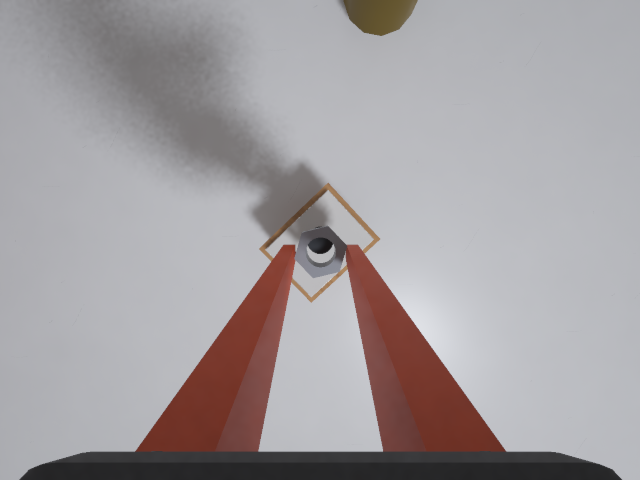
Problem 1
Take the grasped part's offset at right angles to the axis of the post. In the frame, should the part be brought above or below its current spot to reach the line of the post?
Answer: Above
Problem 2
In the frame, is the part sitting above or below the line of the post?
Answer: Below
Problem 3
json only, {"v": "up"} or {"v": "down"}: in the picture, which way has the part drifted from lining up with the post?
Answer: {"v": "down"}
